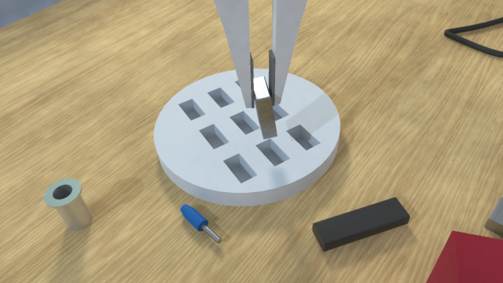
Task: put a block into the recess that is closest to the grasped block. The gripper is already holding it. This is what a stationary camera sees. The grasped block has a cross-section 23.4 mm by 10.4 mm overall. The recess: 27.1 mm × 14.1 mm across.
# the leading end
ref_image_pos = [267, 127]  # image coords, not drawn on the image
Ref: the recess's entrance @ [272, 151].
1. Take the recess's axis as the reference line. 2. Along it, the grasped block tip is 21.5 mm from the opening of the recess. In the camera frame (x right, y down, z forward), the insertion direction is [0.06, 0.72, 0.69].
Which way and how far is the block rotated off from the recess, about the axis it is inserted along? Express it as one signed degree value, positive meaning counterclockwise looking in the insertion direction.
-22°
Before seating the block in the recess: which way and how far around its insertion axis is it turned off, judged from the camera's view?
clockwise 22°
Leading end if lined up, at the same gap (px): [271, 131]
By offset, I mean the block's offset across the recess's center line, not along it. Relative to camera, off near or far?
Far
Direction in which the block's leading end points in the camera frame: [0.16, 0.67, 0.73]
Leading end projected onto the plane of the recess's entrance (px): [268, 148]
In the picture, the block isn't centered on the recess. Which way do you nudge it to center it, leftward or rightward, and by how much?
Rightward, 2.9 mm
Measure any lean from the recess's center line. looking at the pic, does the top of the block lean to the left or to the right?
left
